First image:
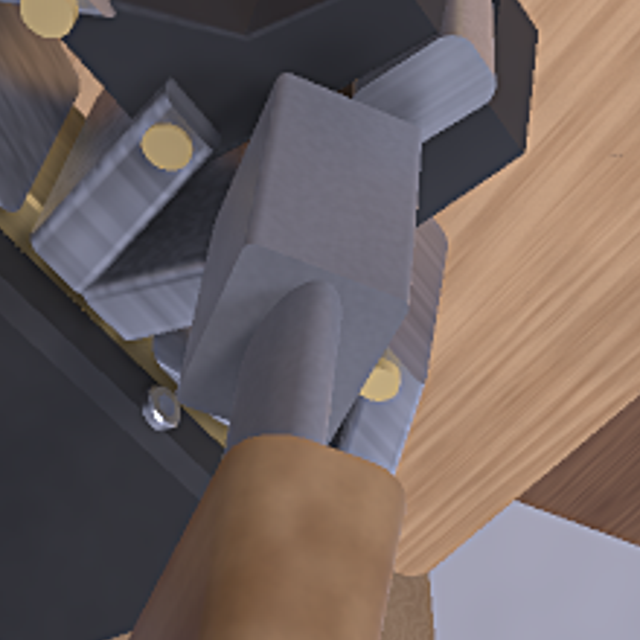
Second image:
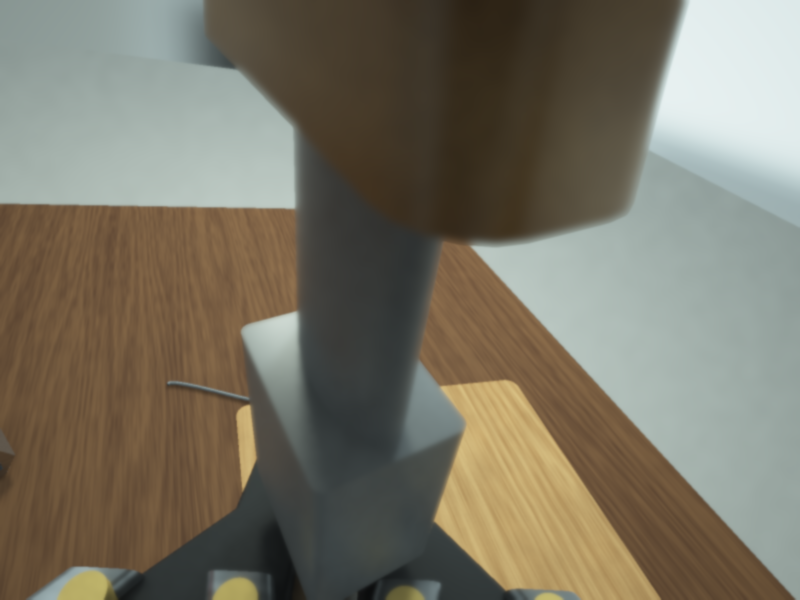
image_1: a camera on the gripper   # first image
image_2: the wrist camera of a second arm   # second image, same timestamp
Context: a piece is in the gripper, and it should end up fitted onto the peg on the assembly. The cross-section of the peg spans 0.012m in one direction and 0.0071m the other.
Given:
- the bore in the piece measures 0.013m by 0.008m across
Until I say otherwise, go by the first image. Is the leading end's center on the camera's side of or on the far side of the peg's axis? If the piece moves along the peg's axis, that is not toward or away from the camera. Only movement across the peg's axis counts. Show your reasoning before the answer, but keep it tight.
The first image: leading end at (315, 179), peg at (422, 96)
The second image: leading end at (337, 506), peg at (343, 432)
Let g be the gap along the axis, d the offset away from the first image's camera, and s the offset to the right in the first image
s ≈ -8.6 mm
In the first image it looks 7.2 mm out along the axis: 0.47 g + 0.88 d + 0.07 s = 7.2
In the second image it looks -8.1 mm out along the axis: 0.63 g - 0.56 d + 0.54 s = -8.1
Solving: g = 1.6 mm, d = 8.0 mm
Answer: far side
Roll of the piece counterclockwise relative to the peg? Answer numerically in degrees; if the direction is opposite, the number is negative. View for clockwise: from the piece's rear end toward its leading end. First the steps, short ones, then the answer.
Across its leading end, its midline runs from (244, 151) to (383, 206)
Matched to the peg, that would run from (268, 125) to (359, 230)
So it's rolled about 31° counterclockwise
Answer: +31
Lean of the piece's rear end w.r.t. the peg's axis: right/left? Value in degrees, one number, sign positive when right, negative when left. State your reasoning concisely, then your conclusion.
Leading end at (315, 179)
30 mm back along its center line: (277, 421)
If it were straight, that would be at (285, 398)
The difference has a component of 7.5 px left
At about 13.65 px/mm, that's 7.5 / 13.65 = 0.5 mm
Its rear end leans asin(0.5 / 30) = 1° that way, so its leading end points right
Answer: -1
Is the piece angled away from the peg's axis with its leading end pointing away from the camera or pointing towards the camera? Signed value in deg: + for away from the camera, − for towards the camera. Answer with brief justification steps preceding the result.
Leading end at (315, 179)
30 mm back along its center line: (277, 421)
If it were straight, that would be at (285, 398)
The difference has a component of 24.9 px away from the camera
At about 10.38 px/mm, that's 24.9 / 10.38 = 2.4 mm
Its rear end leans asin(2.4 / 30) = 5° that way, so its leading end points towards the camera
Answer: -5
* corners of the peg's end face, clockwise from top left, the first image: (341, 101), (459, 25), (505, 91), (388, 162)
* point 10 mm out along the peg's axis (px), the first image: (420, 157)
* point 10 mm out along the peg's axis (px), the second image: (343, 380)
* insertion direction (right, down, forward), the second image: [-0.07, 0.81, 0.58]
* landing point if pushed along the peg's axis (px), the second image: (337, 514)
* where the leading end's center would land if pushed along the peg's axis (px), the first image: (316, 169)
